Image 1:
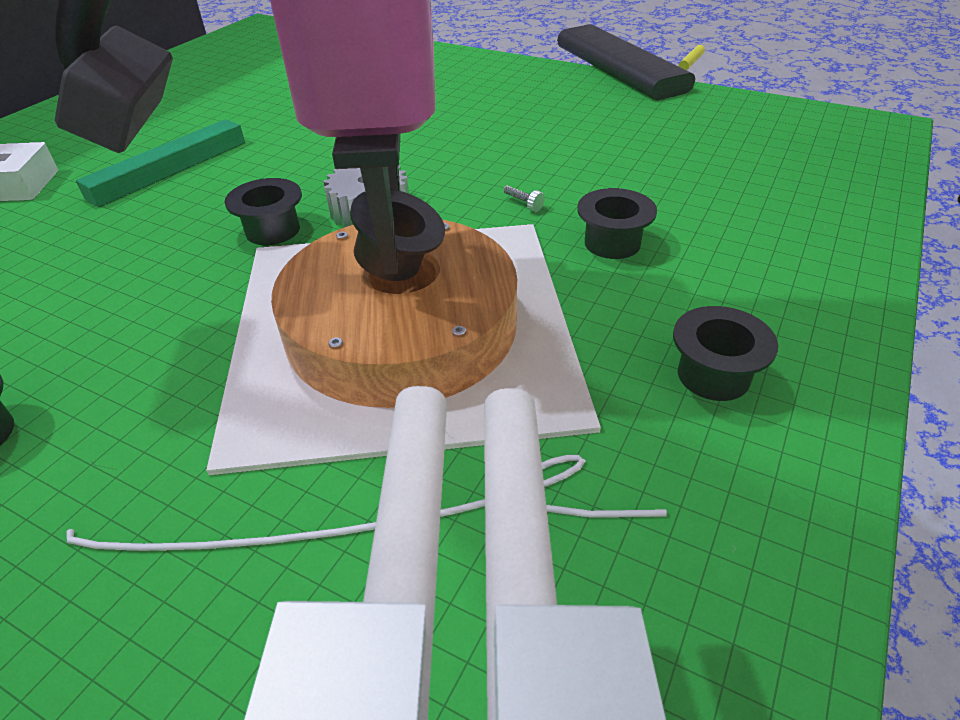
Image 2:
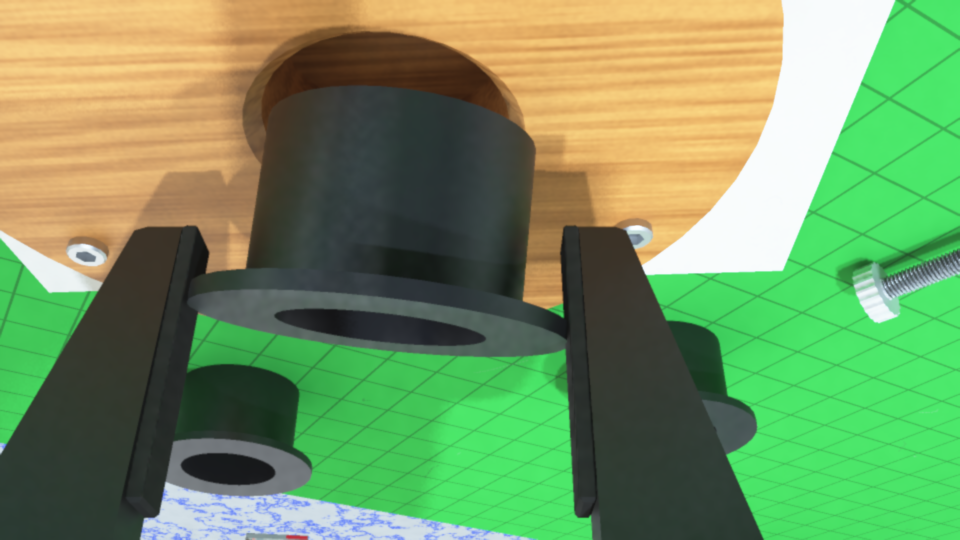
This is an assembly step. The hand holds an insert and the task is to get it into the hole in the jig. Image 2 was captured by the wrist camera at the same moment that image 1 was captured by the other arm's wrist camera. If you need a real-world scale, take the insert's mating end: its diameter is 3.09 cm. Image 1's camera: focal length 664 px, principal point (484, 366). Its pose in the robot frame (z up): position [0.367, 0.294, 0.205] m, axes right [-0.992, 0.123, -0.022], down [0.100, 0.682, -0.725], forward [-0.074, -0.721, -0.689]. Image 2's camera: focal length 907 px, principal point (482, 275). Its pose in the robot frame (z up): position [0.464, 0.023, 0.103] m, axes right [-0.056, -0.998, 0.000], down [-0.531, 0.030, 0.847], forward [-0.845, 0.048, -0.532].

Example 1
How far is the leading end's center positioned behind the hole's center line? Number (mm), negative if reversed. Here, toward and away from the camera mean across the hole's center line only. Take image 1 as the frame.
+4
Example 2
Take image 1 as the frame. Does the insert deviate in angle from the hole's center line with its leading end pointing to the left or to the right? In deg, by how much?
left, 19 degrees
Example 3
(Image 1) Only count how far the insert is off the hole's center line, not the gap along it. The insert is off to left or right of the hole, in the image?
Left
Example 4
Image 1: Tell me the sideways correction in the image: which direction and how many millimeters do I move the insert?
Right, 6 mm
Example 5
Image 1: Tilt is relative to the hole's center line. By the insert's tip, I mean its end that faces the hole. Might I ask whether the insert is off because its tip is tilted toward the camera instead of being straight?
No
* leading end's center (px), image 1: (387, 257)
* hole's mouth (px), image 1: (401, 270)
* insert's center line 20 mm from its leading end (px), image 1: (397, 222)
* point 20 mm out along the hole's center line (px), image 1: (396, 232)
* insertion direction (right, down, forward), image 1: [0.02, 0.72, 0.69]
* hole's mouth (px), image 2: (385, 137)
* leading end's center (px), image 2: (403, 141)
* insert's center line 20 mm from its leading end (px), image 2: (383, 309)
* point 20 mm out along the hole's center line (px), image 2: (375, 272)
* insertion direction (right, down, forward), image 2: [0.00, -0.85, 0.53]
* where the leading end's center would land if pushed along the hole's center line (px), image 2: (405, 104)
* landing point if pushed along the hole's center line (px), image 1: (388, 267)
